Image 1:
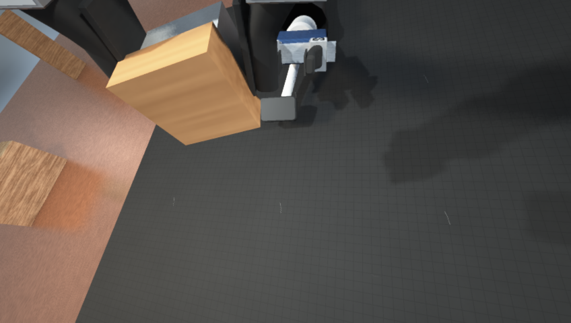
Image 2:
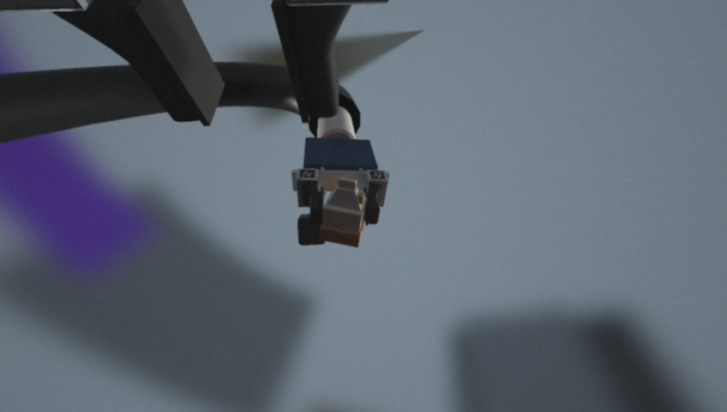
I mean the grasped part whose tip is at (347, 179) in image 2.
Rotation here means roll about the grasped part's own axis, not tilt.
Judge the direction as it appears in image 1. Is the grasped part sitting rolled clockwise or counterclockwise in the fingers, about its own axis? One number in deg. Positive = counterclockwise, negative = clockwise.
17
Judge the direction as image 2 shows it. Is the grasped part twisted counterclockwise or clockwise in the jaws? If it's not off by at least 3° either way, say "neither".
clockwise
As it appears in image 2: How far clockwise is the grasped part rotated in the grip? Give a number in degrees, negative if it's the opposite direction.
17
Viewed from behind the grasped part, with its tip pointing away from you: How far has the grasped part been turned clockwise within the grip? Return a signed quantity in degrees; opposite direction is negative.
-17
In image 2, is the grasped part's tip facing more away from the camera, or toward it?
toward
